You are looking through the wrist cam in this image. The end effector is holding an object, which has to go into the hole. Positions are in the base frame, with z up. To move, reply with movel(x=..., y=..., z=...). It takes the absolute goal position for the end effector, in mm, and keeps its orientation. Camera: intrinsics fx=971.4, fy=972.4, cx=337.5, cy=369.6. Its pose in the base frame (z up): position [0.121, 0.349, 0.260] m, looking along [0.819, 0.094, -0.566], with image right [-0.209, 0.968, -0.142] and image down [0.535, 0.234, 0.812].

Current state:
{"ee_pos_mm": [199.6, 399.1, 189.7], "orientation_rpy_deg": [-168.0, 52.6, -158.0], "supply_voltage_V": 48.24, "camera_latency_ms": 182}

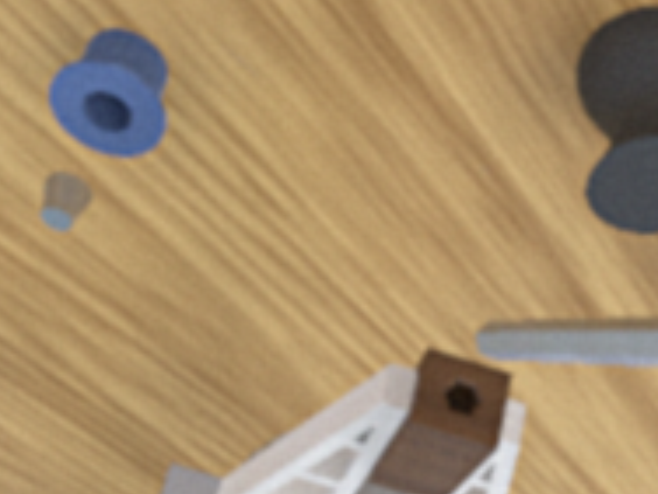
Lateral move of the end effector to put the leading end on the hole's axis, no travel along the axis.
movel(x=199.6, y=401.6, z=189.5)
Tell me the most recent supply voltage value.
48.24 V
